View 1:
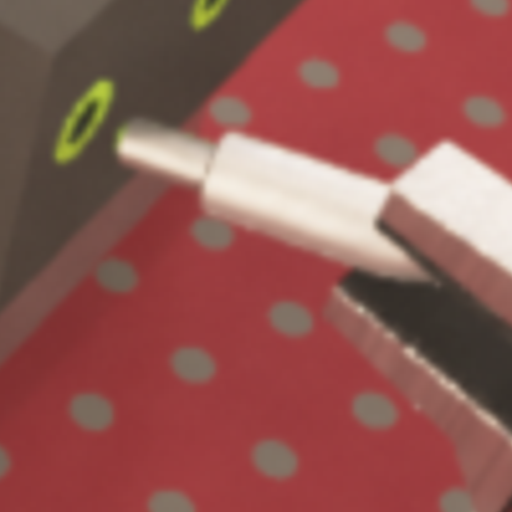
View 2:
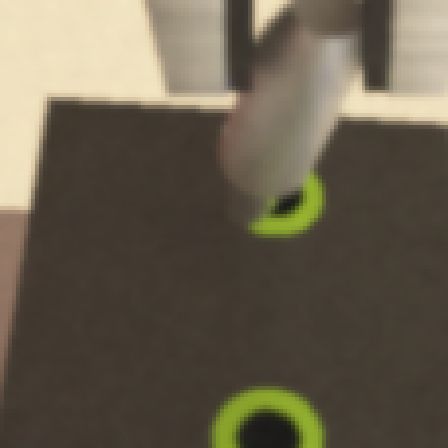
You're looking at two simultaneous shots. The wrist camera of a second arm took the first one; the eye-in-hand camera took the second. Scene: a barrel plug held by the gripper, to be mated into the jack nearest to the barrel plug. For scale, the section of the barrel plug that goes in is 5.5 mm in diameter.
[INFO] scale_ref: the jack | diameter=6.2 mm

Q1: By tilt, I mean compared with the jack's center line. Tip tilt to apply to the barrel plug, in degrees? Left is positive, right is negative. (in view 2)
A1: -8°

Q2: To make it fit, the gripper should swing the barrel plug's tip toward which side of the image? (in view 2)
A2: Right

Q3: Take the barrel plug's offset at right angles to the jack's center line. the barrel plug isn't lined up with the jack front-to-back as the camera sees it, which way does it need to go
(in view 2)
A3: back, away from the camera

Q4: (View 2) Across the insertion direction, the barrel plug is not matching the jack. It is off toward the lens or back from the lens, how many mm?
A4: Toward the lens, 4 mm.

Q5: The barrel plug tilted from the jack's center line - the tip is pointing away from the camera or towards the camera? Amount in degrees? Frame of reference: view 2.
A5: 9° away

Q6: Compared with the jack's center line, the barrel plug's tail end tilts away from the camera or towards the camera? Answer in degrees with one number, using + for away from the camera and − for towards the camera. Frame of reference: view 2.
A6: -9
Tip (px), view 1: (122, 137)
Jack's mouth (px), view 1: (83, 121)
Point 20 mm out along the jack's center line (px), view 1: (244, 219)
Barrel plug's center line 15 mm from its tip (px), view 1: (254, 184)
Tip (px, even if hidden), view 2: (244, 203)
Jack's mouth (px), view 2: (274, 194)
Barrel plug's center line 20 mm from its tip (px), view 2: (285, 109)
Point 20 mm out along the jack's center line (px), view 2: (291, 71)
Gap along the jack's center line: 3 mm
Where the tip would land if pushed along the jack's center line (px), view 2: (242, 222)
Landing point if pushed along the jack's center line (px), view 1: (97, 122)

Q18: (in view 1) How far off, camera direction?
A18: 5 mm too far from the camera.

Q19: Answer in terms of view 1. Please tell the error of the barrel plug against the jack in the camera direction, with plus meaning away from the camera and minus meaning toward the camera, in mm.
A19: +5 mm
